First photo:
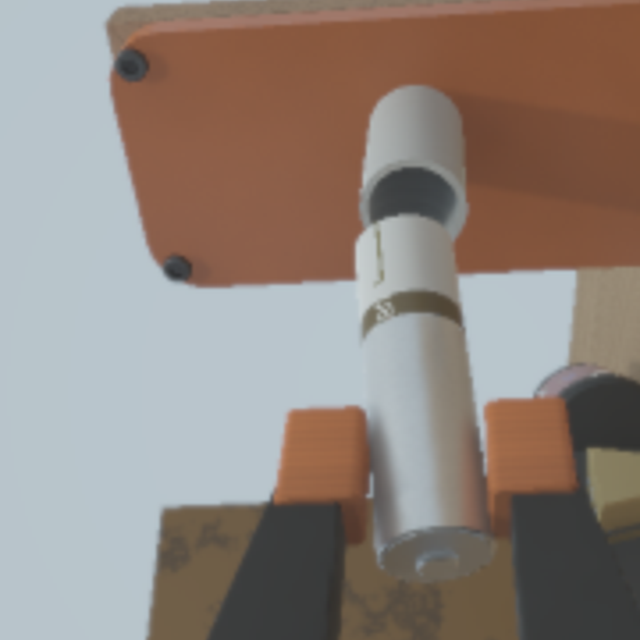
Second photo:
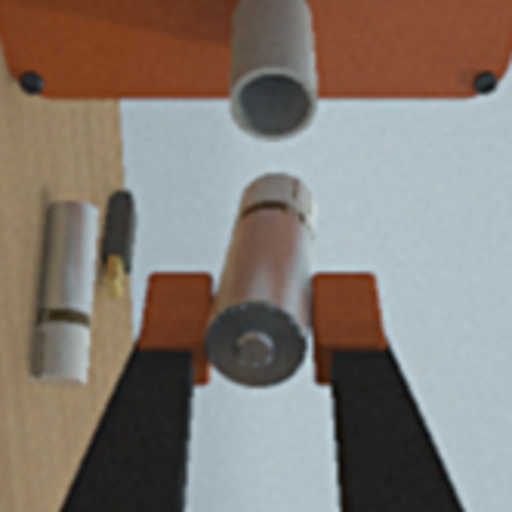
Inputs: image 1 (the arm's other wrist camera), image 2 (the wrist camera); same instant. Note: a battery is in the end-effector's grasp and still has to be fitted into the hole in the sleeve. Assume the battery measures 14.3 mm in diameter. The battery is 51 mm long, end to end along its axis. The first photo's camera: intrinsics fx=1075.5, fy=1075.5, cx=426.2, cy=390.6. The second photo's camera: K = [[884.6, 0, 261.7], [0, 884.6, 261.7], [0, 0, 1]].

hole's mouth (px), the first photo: (413, 209)
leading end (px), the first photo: (404, 248)
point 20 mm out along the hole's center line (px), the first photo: (411, 268)
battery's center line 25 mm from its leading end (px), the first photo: (418, 387)
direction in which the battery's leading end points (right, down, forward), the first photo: [-0.09, -0.81, 0.58]
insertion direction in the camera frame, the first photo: [0.00, -0.59, 0.81]
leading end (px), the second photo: (277, 207)
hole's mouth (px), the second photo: (273, 105)
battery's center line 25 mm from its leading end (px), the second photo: (268, 266)
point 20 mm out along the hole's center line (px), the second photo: (274, 167)
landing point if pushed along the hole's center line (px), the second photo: (276, 129)
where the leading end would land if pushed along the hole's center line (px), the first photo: (407, 176)

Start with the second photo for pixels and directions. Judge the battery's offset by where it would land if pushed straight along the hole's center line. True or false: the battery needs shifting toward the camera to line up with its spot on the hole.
True

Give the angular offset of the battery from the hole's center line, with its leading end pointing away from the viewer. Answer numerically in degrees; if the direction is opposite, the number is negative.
18.8

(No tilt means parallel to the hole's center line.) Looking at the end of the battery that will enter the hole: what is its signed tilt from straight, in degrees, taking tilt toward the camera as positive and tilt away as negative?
-18.8°

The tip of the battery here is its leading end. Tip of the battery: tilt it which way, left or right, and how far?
3.9° to the left

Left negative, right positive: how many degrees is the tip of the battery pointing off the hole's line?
3.9°

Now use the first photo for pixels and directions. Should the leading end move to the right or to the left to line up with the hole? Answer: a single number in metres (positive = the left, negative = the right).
-0.0012

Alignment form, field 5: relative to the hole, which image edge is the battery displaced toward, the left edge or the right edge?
Left edge

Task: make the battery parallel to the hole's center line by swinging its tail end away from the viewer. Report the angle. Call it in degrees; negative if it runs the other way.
-18.2

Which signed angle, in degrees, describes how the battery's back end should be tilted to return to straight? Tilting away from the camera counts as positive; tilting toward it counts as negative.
-18.2°
